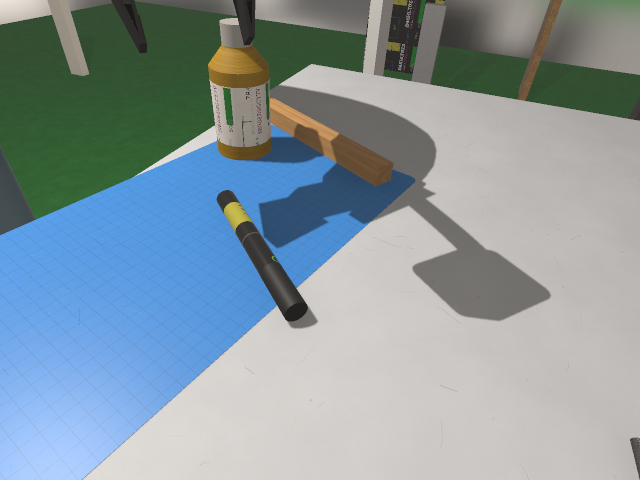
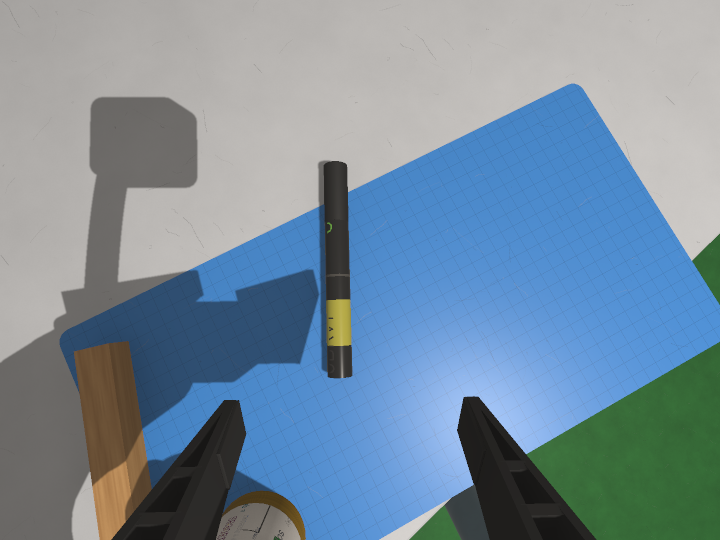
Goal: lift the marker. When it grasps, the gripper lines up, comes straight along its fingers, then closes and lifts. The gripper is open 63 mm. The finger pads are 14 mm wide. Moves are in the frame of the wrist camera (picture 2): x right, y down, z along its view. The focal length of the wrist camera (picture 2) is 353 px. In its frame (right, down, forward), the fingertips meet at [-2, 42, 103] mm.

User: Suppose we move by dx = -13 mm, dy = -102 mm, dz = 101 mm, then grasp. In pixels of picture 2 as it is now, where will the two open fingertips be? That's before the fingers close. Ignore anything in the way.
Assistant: [278, 166] and [387, 166]

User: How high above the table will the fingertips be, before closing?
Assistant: 45 mm

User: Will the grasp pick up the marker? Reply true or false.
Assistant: false
